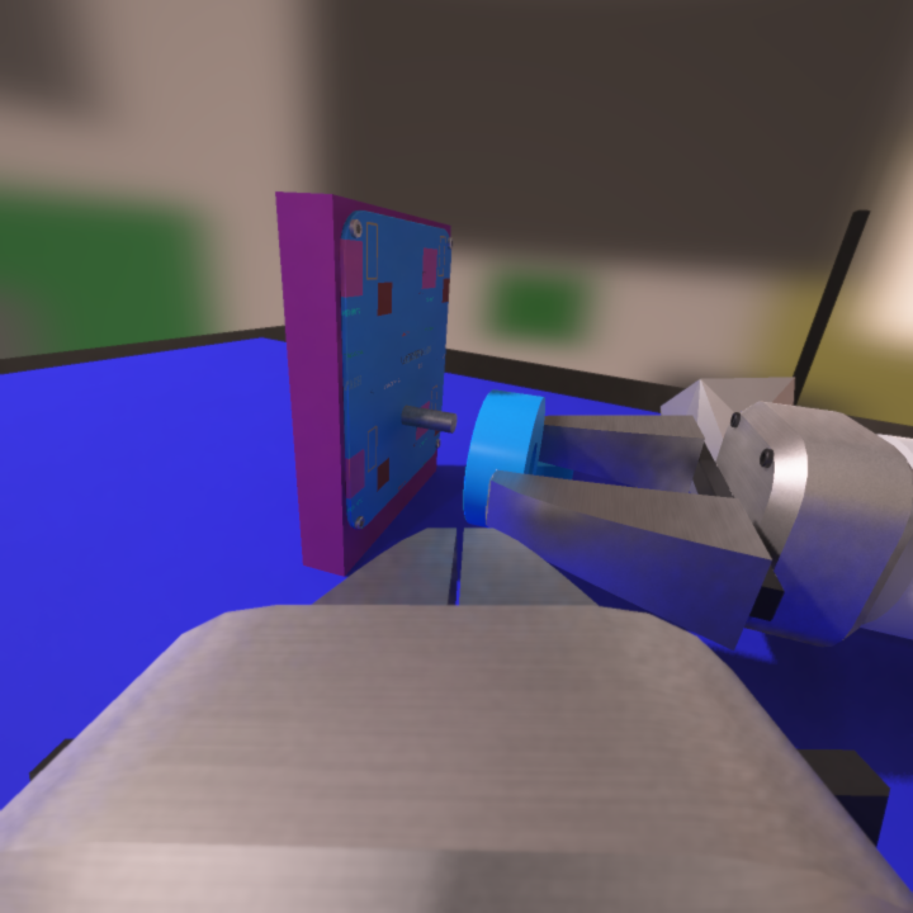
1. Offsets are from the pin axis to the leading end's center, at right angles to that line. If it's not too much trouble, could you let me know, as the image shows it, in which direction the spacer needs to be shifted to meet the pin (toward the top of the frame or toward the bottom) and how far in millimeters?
Toward the top of the frame, 10.7 mm
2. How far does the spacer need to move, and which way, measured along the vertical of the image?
10.7 mm toward the top
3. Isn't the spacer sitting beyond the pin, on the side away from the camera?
No
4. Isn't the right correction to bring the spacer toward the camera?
No
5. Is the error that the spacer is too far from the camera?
No
